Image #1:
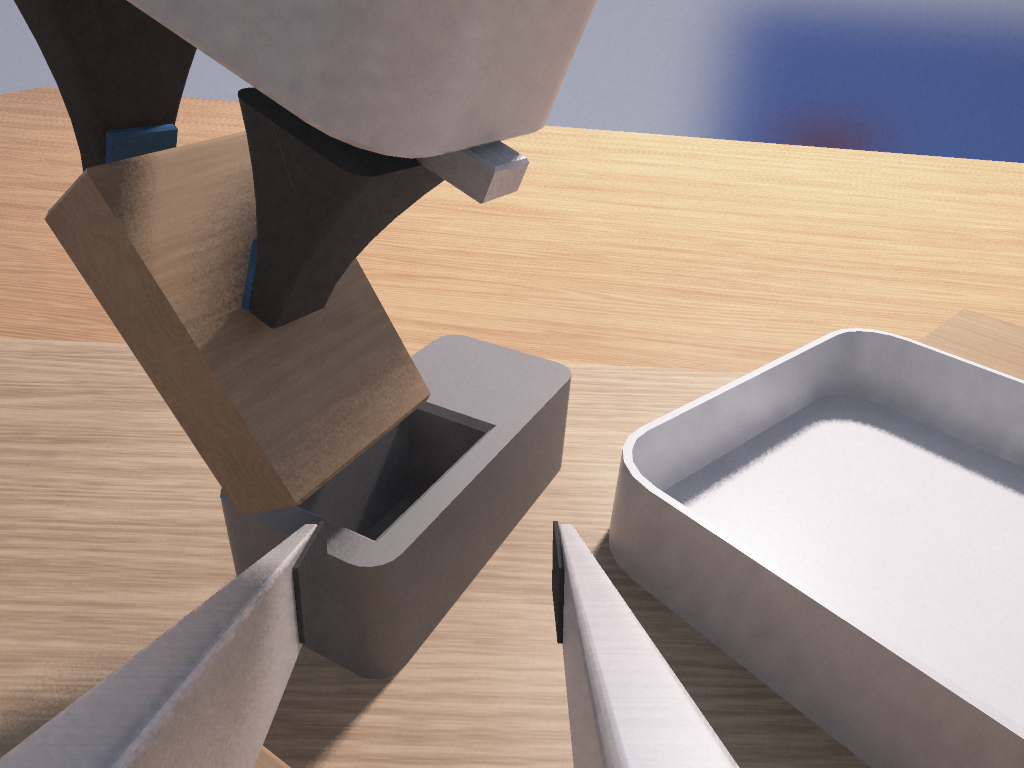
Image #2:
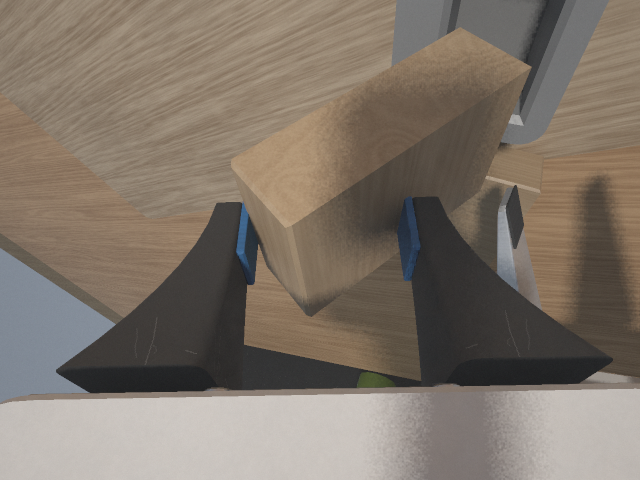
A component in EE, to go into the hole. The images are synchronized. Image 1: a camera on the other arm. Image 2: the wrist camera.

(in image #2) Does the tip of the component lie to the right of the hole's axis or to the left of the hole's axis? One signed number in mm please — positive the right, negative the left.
-1.1
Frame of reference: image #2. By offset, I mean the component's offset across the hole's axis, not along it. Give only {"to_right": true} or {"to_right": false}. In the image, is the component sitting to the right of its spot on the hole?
{"to_right": false}
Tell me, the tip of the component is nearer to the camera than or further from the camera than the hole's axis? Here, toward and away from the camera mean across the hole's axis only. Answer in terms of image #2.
further
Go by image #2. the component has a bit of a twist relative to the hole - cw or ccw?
cw
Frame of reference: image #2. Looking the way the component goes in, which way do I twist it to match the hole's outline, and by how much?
Counterclockwise, 2°
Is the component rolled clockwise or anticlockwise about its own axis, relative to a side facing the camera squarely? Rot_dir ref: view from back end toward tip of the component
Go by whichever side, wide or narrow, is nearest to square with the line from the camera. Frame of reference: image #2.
anticlockwise
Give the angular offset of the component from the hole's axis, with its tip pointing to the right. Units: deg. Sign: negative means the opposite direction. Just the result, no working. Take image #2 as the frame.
+33
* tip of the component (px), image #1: [343, 453]
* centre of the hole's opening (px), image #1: [393, 457]
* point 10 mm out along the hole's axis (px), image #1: [391, 424]
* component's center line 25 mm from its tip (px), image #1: [285, 357]
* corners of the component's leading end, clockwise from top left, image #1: [247, 514], [376, 415], [427, 399], [299, 504]
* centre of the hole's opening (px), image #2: [497, 35]
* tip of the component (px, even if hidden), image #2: [473, 117]
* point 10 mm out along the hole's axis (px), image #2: [492, 55]
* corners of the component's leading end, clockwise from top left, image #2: [464, 30], [529, 67], [480, 185], [435, 151]
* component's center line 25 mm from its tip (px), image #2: [409, 160]
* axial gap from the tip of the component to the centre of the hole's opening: 12.1 mm
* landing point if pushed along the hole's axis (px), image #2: [479, 92]
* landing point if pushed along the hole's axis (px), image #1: [347, 495]
